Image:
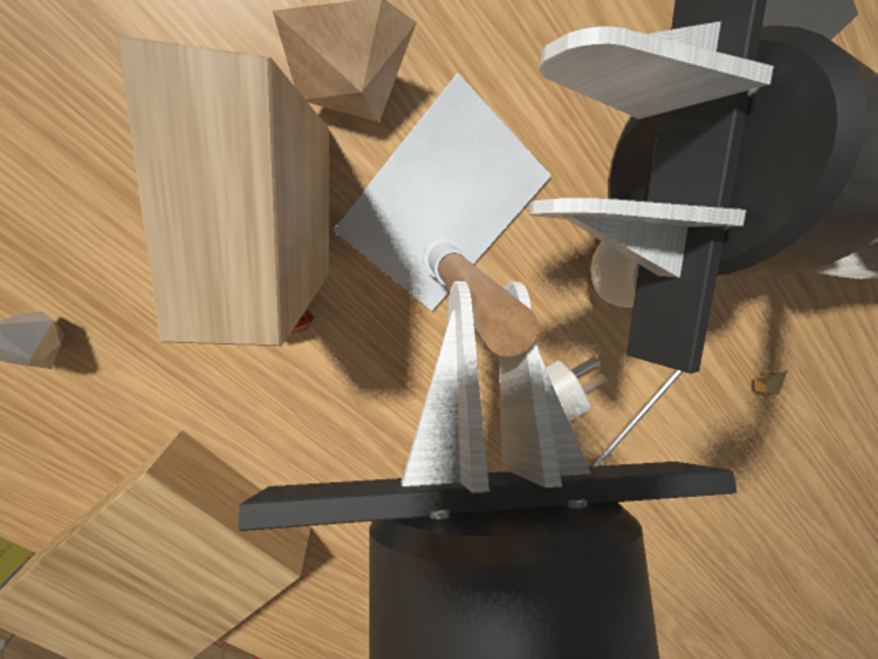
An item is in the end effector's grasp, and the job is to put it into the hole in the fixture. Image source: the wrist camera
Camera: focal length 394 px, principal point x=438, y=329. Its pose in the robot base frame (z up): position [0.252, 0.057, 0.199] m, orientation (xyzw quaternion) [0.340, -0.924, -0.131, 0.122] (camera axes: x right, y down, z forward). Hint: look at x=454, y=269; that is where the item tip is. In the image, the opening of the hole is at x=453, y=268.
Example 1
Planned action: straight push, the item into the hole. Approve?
Yes. It's lined up and straight, so push it straight in.

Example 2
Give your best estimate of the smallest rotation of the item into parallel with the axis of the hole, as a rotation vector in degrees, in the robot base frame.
[0, 0, 0]

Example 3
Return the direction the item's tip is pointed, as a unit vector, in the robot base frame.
[0.00, 0.00, -1.00]

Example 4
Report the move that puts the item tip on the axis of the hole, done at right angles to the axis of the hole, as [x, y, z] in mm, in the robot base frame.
[0.0, 0.0, 0.0]

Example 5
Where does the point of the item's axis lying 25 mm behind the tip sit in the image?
x=466, y=282

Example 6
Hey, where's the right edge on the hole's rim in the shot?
x=469, y=268

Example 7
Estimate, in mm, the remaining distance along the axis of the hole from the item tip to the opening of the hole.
Hard to tell when looking along the axis: probably 0 to 9 mm. A look from the side would help.

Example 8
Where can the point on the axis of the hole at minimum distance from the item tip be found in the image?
x=454, y=269

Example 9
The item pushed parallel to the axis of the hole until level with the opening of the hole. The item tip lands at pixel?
x=453, y=269

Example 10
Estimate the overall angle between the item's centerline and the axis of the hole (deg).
0
